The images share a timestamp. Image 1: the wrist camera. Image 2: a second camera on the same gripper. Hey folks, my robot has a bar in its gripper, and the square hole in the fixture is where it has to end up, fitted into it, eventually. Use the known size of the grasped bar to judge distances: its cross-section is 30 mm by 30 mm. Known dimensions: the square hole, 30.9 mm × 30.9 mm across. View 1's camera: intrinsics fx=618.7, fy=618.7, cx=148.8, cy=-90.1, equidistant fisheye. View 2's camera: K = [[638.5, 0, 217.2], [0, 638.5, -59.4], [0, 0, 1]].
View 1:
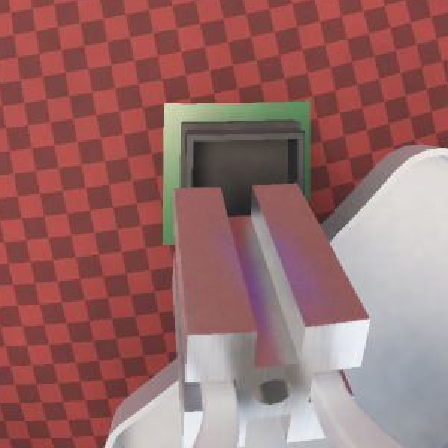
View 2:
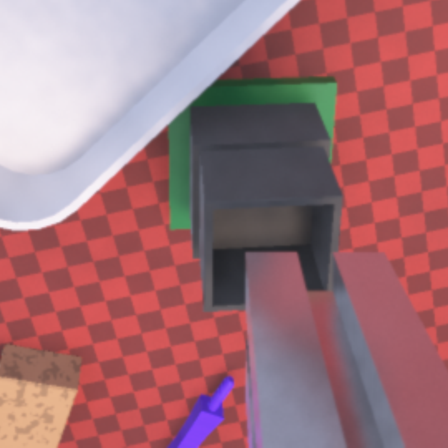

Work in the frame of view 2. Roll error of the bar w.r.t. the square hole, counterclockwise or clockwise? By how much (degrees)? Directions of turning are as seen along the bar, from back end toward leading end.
0 degrees
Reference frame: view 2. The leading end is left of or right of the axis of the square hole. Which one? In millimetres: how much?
Right, 6 mm
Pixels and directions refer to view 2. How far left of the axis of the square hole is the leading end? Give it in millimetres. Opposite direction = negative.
-6
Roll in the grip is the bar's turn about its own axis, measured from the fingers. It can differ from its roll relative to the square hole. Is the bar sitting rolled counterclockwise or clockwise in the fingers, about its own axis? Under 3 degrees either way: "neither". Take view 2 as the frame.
neither
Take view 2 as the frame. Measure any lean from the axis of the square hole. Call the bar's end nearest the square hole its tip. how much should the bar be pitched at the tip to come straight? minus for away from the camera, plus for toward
+18°
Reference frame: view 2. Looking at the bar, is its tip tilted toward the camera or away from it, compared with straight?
away
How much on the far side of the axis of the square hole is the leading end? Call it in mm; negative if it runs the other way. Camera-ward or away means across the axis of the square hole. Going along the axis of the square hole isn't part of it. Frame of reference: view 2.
-7
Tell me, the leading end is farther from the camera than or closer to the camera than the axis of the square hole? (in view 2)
Closer
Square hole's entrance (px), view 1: (245, 191)
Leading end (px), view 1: (233, 238)
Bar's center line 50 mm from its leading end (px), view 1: (267, 367)
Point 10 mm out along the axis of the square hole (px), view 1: (247, 197)
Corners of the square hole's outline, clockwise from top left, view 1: (192, 140), (297, 138), (296, 239), (191, 242)
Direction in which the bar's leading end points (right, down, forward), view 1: [0.00, 0.00, 1.00]
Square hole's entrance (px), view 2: (272, 256)
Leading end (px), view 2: (314, 321)
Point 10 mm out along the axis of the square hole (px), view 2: (278, 287)
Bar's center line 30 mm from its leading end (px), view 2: (341, 427)
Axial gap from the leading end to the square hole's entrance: 27 mm
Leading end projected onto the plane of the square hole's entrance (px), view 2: (290, 230)
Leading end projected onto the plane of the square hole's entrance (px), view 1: (229, 218)
